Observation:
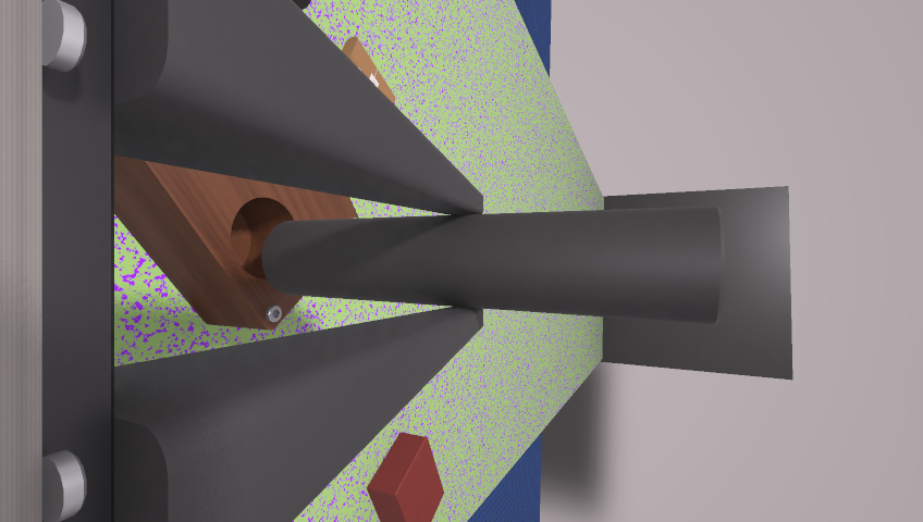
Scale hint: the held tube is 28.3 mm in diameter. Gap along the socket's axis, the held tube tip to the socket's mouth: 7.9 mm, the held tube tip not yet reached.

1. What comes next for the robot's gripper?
Move the held tube 7.5 mm up in the image and 4.9 mm toward the camera. Then slide it straight in.
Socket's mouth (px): (267, 238)
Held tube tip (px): (293, 257)
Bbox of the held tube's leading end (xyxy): [261, 220, 320, 295]
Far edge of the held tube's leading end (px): (320, 256)
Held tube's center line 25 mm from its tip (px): (345, 258)
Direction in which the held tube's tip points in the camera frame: [-0.90, -0.02, 0.43]
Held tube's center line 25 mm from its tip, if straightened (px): (346, 257)
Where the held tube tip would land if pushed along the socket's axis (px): (278, 257)
